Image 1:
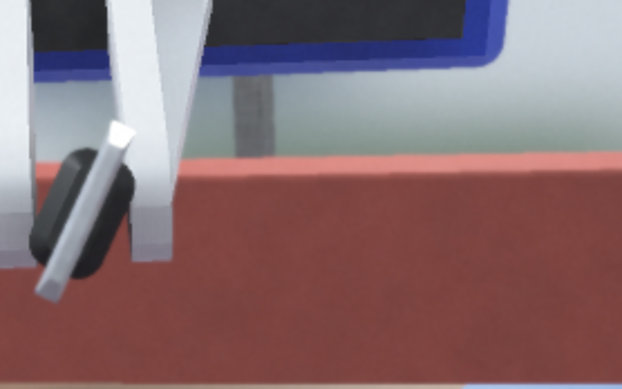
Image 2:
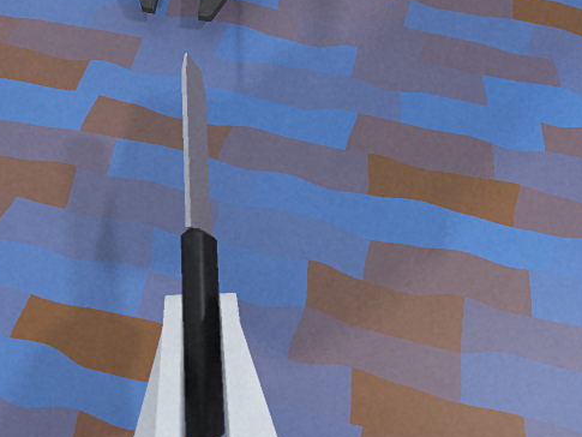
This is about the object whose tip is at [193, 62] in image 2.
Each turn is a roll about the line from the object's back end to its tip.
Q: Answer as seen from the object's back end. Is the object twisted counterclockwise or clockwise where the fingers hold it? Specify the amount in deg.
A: counterclockwise, 28 degrees
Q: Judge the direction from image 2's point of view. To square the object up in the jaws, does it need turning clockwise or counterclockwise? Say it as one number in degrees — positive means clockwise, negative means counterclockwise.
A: 28
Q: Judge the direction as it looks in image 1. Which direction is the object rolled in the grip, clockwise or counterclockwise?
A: clockwise
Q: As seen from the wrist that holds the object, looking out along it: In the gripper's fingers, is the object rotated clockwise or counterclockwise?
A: counterclockwise
